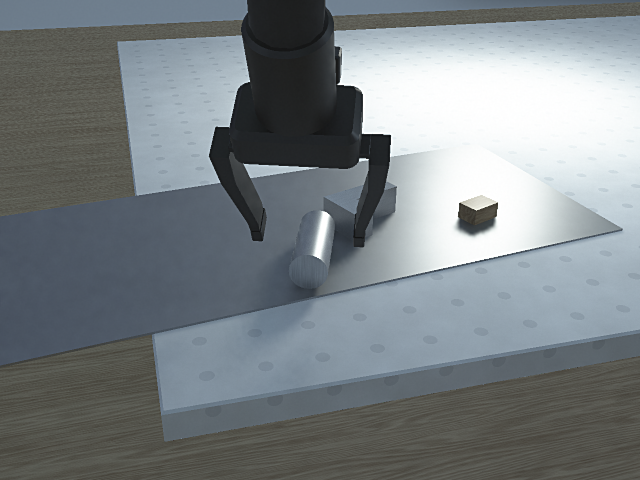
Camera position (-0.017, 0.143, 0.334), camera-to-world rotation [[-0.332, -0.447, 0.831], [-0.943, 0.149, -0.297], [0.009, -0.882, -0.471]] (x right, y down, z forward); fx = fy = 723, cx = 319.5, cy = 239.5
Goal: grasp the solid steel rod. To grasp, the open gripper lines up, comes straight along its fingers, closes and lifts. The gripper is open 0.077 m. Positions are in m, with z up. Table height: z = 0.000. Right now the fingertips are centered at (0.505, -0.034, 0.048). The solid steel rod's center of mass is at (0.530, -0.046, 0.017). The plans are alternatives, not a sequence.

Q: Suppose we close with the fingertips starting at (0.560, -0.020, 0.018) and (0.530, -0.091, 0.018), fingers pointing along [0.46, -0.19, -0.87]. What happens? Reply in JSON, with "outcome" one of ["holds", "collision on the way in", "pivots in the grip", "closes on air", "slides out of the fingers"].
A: {"outcome": "holds"}

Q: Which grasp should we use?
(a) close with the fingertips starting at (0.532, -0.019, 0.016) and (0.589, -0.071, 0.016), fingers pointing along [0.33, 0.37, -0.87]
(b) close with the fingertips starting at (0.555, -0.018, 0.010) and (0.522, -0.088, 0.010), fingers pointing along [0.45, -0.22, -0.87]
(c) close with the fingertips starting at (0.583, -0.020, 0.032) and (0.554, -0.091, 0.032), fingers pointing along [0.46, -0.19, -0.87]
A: (b)

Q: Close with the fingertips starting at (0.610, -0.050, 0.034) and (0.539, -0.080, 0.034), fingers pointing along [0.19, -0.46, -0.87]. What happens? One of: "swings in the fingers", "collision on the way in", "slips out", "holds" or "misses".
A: slips out

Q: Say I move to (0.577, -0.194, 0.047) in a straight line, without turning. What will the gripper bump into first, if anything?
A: Nothing

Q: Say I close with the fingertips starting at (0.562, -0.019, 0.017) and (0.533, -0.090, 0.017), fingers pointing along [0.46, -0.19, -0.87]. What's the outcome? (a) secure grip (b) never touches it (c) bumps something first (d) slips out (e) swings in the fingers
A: a

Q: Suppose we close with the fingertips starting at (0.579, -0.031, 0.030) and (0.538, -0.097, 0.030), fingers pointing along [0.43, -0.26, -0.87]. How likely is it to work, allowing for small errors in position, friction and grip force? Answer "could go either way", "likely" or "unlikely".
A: unlikely

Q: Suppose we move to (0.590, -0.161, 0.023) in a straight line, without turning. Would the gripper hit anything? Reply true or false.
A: true

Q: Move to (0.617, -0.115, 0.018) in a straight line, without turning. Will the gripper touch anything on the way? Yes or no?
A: Yes

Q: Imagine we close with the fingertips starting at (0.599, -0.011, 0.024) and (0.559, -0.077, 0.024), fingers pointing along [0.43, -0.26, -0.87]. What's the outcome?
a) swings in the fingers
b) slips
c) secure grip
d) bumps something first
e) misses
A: d

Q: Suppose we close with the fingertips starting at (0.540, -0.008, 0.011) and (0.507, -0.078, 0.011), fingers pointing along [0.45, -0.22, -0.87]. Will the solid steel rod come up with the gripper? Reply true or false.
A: true

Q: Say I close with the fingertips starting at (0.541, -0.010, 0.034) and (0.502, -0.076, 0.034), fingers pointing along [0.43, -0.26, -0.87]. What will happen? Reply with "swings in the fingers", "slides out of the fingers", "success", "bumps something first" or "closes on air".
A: slides out of the fingers

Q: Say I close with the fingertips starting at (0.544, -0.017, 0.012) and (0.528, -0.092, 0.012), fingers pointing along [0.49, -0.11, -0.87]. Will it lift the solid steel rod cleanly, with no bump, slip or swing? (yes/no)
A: yes

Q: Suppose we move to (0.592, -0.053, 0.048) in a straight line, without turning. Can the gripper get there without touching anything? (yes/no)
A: yes

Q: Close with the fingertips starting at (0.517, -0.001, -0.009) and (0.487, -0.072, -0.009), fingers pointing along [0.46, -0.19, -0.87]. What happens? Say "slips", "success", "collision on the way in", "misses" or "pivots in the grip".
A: collision on the way in
